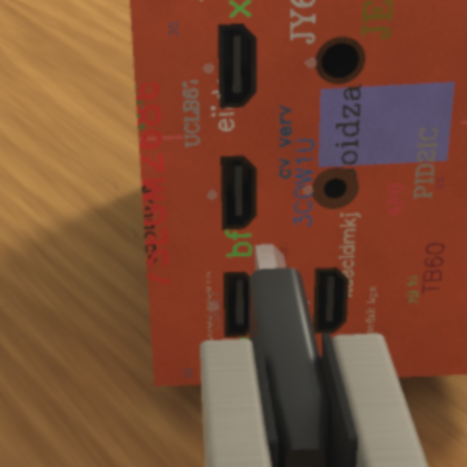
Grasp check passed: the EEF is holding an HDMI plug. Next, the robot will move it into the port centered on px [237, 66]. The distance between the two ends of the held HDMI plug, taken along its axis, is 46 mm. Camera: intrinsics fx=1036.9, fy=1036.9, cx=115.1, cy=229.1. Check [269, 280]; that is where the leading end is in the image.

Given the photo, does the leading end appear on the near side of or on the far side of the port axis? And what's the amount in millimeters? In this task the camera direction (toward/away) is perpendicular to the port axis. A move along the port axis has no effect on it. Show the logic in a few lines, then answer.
Leading end at [269, 280], port at [237, 66]
Gap along the axis ≈ 40.2 mm
Pushed straight in, it lands at [248, 171]
Its miss has a component of 105.3 px to the far side
Scale that way ≈ 4.76 px/mm
Offset = 105.3 / 4.76 = 22.1 mm
Answer: Far side, 22.1 mm
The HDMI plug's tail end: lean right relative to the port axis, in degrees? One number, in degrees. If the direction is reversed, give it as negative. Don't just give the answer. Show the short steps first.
Leading end at [269, 280]
30 mm back along its center line: [290, 396]
If it were straight, that would be at [290, 395]
The difference has a component of 1.1 px left
At about 7.27 px/mm, that's 1.1 / 7.27 = 0.2 mm
Its tail end leans asin(0.2 / 30) = 0° that way
Answer: 0
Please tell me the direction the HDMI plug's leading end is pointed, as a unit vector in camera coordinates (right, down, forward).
[0.03, -0.50, 0.87]
